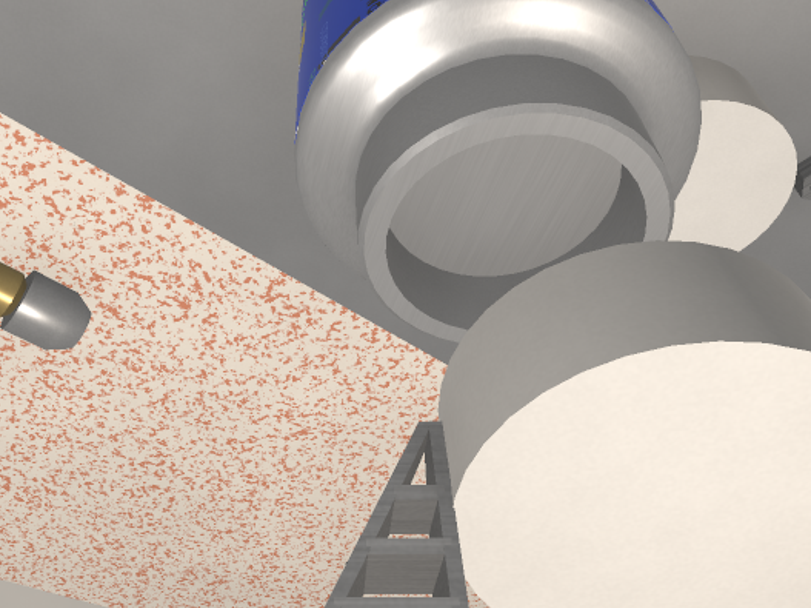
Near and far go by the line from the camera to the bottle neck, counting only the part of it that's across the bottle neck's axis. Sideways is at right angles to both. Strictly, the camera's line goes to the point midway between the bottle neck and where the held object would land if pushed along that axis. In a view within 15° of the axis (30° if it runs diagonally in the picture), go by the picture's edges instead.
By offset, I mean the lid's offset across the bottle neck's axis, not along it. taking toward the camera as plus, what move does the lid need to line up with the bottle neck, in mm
+15 mm
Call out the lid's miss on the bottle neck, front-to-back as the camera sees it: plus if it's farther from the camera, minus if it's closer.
+15 mm
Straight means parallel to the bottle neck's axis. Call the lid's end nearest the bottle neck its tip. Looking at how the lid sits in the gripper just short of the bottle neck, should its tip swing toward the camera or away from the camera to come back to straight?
Its tip should swing 11° toward the camera.
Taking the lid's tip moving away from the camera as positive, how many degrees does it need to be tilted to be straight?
-11°
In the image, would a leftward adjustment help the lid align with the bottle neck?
Yes
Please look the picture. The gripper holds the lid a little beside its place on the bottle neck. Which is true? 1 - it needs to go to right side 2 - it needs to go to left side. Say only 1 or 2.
2
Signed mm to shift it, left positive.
10 mm
